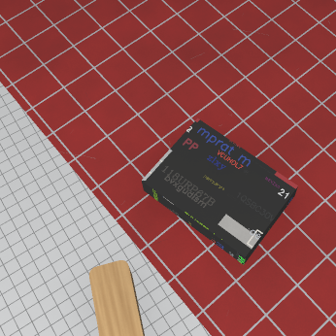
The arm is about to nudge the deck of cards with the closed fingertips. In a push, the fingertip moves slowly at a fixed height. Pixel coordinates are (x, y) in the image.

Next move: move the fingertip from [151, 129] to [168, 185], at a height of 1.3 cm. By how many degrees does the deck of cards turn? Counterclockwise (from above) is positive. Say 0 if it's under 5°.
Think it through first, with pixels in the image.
In the image, it goes mostly down.
The center of mass is at [219, 188].
The push's line passes left of the center of mass.
Pushing down, left of the center of mass, turns it counterclockwise.
Answer: 16
